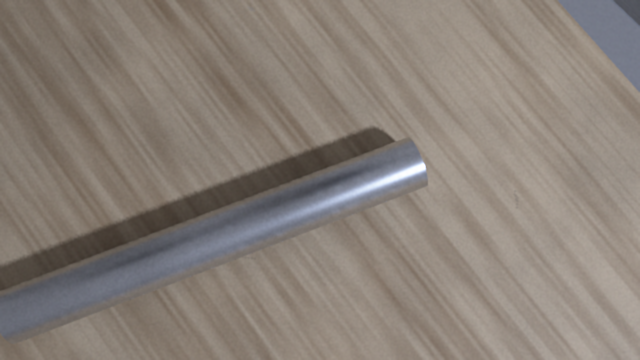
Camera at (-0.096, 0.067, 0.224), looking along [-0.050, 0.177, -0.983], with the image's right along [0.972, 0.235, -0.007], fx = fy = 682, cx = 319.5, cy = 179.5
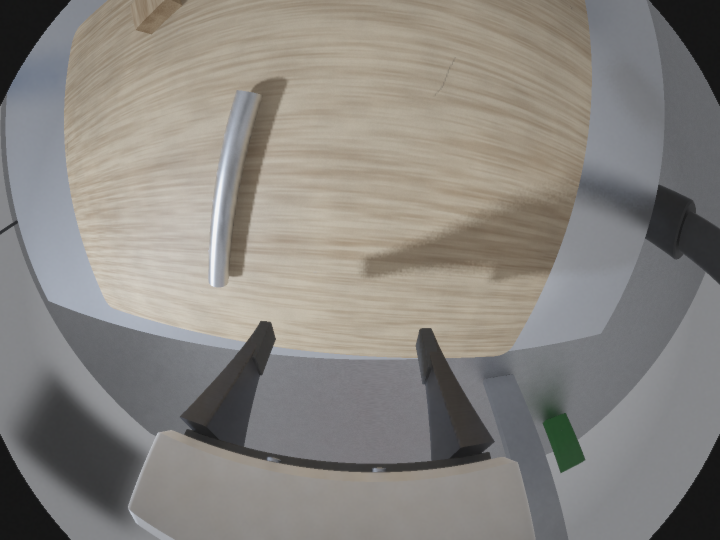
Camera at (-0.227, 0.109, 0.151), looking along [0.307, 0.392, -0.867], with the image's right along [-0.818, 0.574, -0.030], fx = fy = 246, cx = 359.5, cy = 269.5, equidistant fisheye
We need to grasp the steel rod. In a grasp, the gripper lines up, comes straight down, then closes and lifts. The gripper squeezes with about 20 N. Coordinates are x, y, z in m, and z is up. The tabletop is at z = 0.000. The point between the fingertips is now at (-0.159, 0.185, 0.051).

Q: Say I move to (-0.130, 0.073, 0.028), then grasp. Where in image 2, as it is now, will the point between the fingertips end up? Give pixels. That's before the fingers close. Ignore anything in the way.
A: (199, 201)

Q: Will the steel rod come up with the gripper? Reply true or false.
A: false

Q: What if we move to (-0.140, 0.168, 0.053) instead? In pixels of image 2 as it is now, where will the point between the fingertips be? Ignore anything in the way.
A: (299, 332)

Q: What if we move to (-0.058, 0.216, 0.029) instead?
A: (278, 378)

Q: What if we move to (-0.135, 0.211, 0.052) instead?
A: (339, 373)
